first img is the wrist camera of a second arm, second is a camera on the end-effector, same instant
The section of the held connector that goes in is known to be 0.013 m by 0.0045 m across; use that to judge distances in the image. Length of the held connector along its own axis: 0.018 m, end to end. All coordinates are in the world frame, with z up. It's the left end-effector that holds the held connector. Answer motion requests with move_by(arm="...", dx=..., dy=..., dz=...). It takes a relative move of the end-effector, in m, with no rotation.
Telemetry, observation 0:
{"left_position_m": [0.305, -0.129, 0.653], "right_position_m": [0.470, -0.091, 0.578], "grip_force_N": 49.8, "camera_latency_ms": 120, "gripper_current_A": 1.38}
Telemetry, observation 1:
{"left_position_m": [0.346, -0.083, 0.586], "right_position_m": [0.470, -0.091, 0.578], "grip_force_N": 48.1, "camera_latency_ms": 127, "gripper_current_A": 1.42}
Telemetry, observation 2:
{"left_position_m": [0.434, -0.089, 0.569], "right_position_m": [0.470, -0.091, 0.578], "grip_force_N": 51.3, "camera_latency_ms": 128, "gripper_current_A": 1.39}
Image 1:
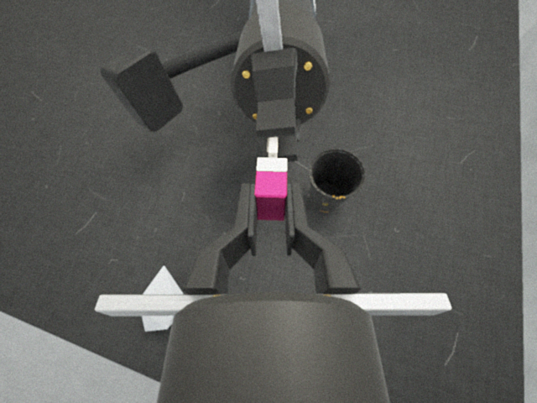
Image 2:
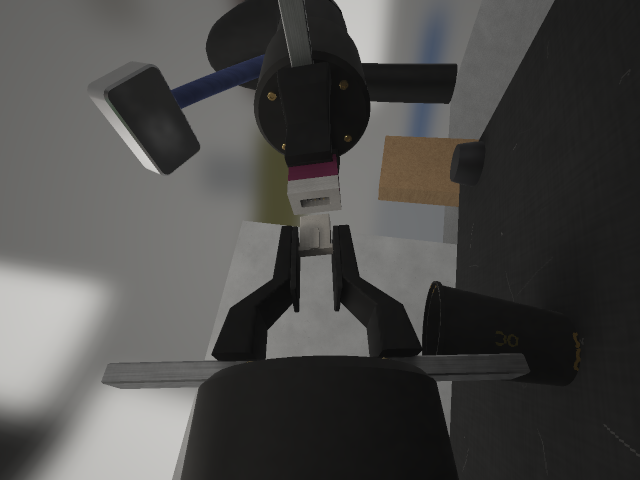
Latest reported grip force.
51.3 N
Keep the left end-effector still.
move_by(arm="left", dx=0.000, dy=0.000, dz=0.000)
